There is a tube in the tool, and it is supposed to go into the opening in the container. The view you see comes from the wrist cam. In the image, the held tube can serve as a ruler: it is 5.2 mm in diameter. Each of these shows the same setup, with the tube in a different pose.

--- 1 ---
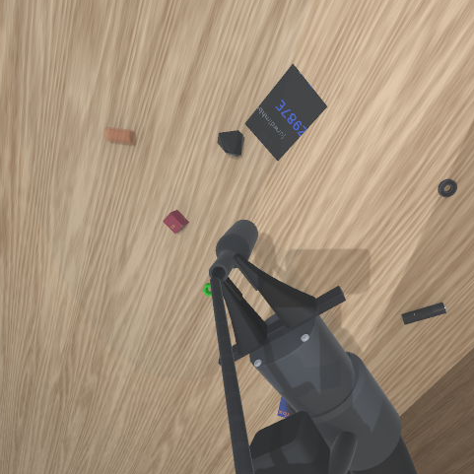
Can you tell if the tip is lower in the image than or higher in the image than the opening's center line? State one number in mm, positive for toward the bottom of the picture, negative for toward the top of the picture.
2
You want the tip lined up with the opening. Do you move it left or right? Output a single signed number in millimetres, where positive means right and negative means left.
0
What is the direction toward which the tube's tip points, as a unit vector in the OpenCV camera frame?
[-0.23, -0.62, 0.75]

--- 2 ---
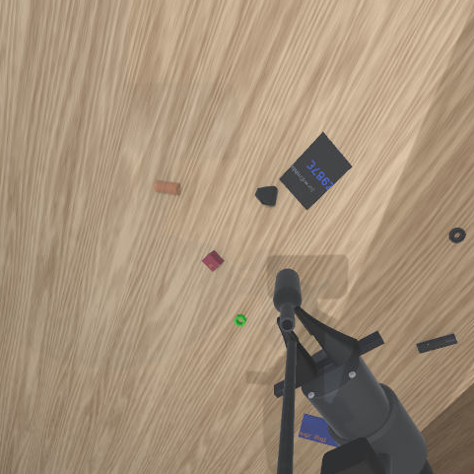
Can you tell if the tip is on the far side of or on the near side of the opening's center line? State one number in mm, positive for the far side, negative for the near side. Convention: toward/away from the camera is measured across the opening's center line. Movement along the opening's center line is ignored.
0
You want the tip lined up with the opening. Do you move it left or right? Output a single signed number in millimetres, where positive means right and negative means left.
-3
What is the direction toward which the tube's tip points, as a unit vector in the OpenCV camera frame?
[0.06, -0.37, 0.93]

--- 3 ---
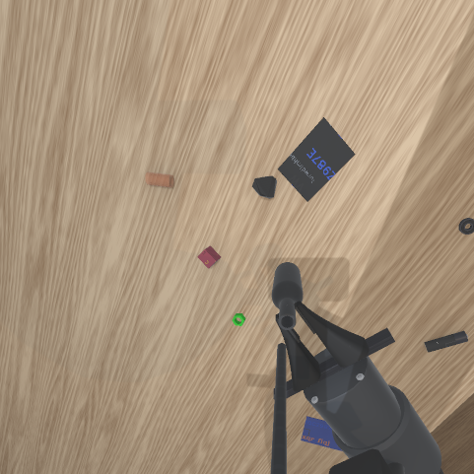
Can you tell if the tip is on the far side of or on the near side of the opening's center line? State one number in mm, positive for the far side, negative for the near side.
12
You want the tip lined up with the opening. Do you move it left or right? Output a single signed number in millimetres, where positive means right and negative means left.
3
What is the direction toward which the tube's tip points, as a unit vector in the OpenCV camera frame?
[0.02, -0.36, 0.93]
